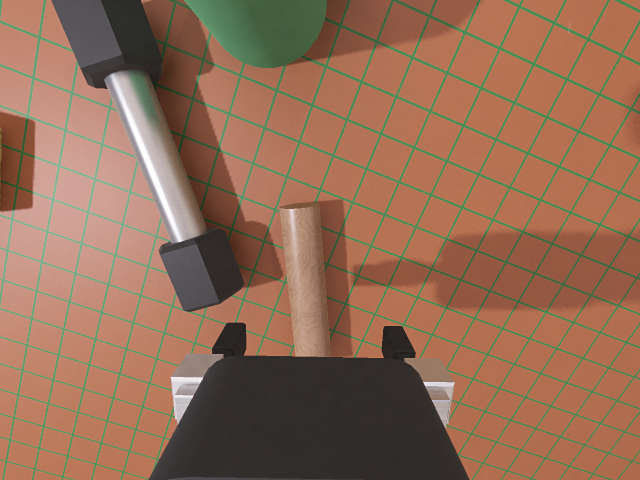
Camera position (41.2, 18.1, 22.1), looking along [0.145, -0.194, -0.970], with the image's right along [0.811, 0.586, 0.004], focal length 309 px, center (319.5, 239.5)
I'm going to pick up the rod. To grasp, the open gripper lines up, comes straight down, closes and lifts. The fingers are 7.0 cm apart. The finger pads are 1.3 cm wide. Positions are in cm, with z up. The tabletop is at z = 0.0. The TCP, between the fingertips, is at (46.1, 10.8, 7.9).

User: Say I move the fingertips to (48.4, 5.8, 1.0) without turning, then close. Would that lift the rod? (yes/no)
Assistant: yes

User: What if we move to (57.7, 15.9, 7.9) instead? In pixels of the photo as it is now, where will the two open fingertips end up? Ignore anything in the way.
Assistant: (479, 380) and (608, 382)

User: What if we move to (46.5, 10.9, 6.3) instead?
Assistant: (259, 323) and (382, 326)
